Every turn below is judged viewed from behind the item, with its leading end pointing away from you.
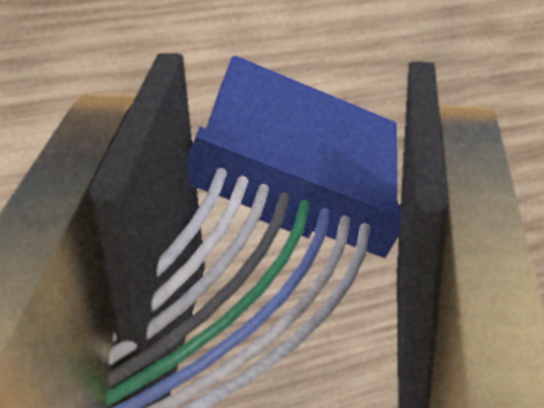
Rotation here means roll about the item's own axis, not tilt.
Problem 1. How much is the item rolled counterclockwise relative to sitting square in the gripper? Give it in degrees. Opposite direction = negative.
-22.9
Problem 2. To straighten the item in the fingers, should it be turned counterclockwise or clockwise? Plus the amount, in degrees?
22.9° counterclockwise
